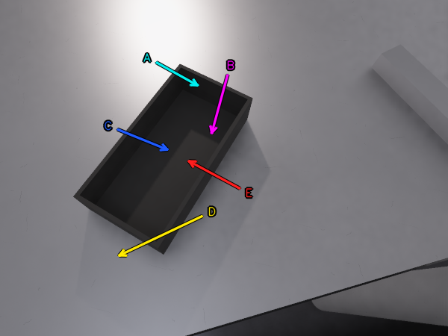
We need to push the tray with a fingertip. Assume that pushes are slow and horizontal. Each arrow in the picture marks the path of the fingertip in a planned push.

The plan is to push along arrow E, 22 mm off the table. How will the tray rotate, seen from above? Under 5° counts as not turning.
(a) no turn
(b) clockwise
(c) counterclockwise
a
